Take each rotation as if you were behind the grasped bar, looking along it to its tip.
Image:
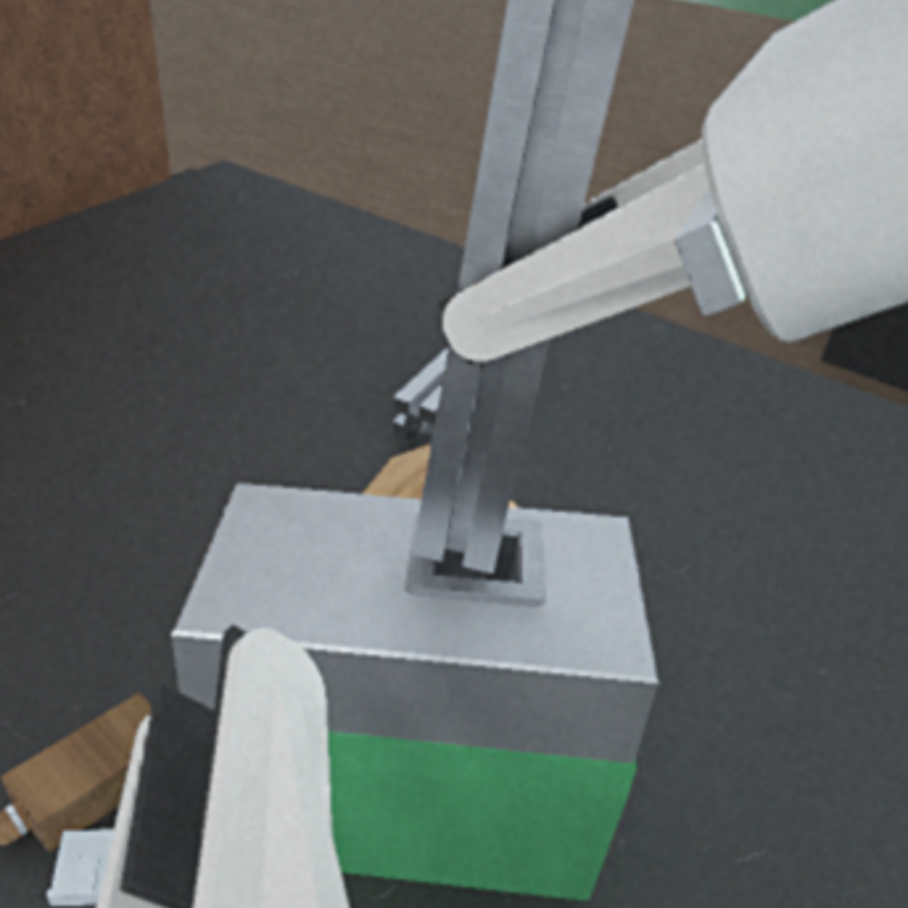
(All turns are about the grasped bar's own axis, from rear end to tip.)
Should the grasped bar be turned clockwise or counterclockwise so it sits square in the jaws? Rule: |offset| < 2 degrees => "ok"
clockwise
